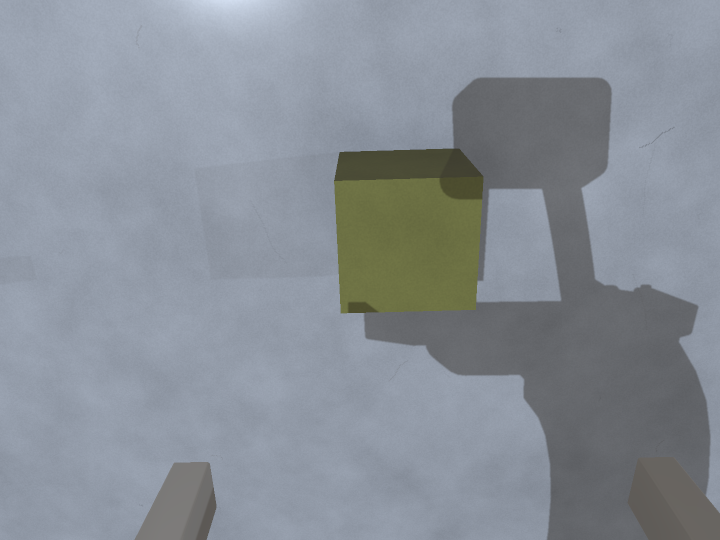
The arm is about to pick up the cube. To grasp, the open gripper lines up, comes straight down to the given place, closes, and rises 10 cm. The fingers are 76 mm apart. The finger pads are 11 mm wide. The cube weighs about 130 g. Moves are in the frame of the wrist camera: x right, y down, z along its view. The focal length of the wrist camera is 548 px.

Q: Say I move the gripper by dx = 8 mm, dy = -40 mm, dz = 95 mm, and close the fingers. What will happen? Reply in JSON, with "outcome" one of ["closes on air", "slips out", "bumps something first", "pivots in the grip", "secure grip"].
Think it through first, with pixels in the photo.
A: Open fingertips: (307, 267) and (521, 264)
Their height above the table: 61 mm
Way in: clear.
Between the pads: nothing. They close 9 mm short of it.
Answer: {"outcome": "closes on air"}
